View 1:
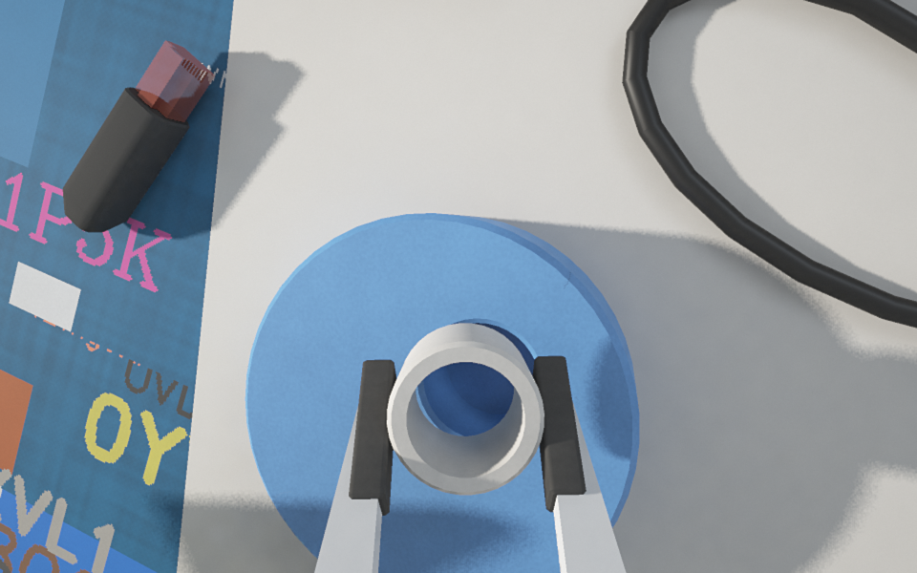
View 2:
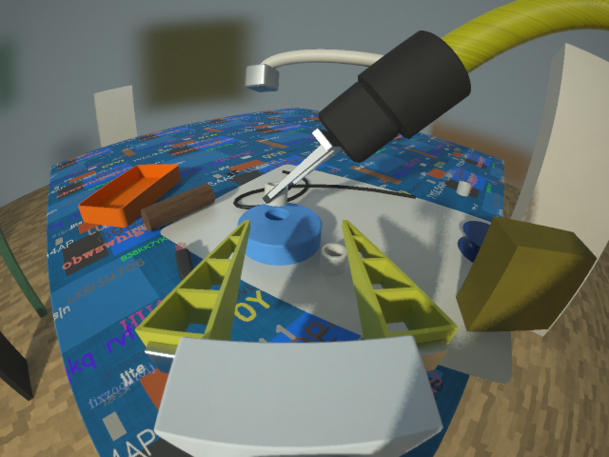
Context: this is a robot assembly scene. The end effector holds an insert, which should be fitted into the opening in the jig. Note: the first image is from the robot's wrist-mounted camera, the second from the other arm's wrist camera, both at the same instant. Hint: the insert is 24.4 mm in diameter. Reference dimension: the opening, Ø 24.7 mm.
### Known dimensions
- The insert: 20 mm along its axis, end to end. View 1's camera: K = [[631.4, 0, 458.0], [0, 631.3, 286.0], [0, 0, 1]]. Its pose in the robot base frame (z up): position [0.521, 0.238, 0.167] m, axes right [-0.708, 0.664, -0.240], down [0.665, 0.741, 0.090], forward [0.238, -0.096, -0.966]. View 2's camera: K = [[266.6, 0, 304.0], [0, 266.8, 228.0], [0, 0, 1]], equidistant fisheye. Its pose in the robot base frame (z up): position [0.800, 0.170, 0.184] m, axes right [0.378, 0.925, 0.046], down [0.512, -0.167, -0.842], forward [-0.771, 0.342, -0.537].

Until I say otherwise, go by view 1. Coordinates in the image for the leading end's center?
(464, 388)
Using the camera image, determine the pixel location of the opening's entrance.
(479, 383)
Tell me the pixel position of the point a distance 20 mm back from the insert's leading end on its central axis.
(465, 419)
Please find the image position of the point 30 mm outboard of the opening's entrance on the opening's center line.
(440, 427)
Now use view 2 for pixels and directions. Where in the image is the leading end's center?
(275, 203)
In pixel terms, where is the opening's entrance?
(276, 214)
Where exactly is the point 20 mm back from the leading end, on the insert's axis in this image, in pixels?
(276, 184)
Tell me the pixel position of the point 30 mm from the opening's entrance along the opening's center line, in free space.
(276, 188)
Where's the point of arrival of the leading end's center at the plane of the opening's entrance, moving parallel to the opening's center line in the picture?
(275, 213)
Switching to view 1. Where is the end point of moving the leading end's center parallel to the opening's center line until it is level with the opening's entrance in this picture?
(479, 373)
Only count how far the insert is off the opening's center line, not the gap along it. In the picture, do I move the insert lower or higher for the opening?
Move it lower in the picture.
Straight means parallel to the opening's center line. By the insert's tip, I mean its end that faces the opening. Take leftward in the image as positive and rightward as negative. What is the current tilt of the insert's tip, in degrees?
14°
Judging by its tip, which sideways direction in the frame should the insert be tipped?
Right
